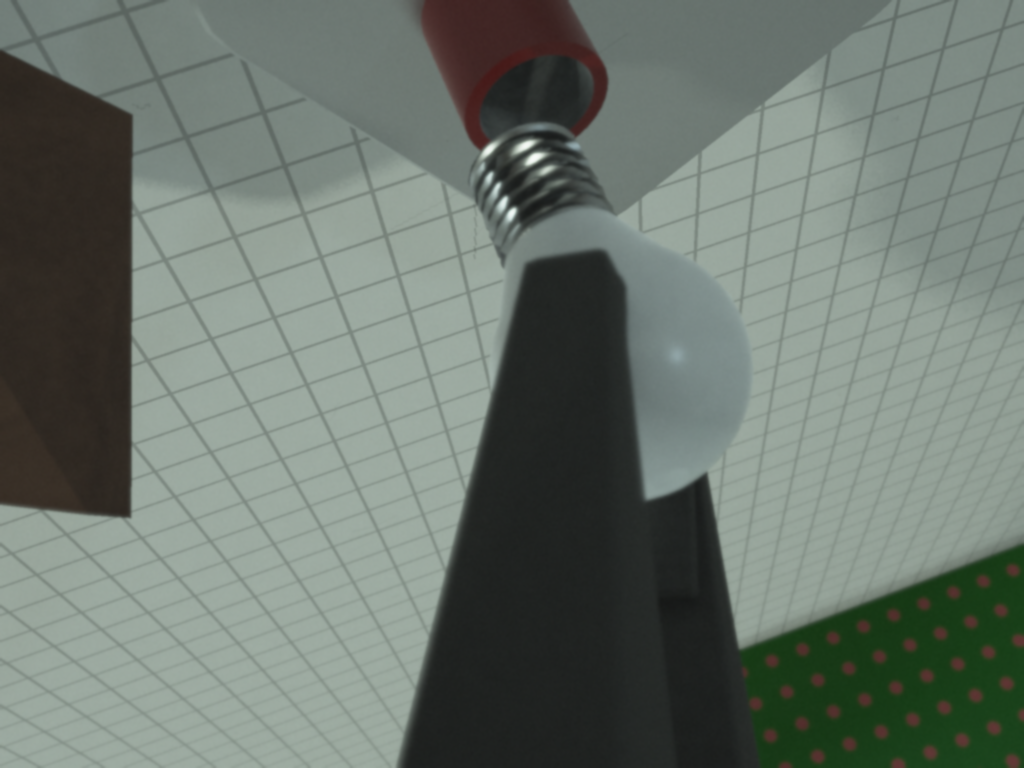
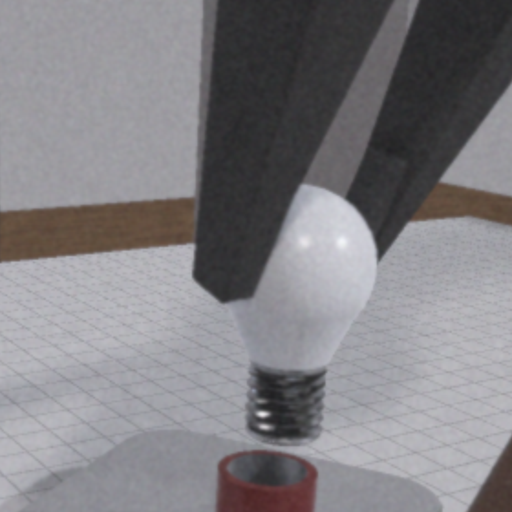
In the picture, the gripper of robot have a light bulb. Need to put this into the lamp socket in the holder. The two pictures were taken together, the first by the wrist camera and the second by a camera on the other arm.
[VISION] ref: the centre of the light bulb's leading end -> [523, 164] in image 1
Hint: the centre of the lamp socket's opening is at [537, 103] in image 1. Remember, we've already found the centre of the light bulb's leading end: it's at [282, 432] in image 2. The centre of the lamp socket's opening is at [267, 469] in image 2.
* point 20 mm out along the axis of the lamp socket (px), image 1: [607, 244]
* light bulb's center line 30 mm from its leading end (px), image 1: [637, 407]
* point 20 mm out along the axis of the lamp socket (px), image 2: [276, 349]
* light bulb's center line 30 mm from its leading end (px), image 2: [297, 238]
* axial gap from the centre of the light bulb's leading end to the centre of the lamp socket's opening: 8.0 mm
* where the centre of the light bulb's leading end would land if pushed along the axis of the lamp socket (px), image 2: [279, 480]
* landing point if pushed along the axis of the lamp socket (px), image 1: [497, 110]

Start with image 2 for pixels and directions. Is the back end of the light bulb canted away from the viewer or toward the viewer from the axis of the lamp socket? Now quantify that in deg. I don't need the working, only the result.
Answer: 0°

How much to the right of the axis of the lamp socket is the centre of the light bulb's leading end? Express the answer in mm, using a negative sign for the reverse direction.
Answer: 1.9

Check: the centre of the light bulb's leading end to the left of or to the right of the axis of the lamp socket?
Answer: right

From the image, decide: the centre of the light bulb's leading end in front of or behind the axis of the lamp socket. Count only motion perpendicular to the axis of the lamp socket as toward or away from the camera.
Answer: in front

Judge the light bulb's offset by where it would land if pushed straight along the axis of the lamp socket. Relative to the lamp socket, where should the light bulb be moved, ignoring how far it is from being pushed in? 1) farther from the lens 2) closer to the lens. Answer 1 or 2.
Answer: 1
